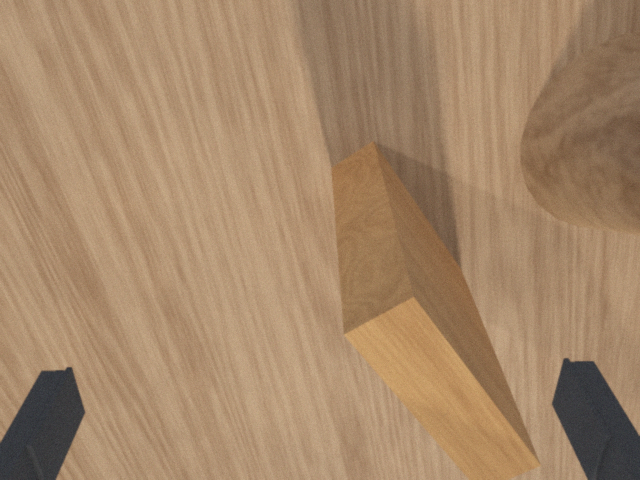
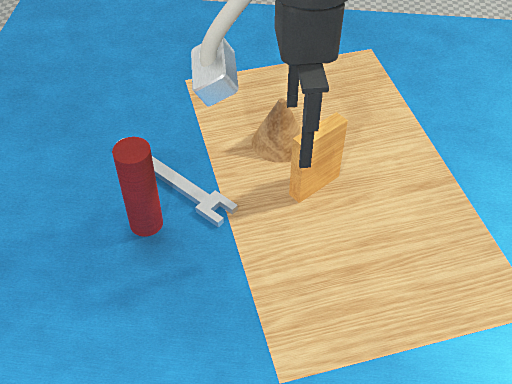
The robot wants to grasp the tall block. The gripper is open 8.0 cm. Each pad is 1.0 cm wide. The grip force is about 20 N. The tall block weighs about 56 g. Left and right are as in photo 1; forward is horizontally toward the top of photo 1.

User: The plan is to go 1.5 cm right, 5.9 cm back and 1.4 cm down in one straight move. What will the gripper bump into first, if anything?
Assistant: Nothing
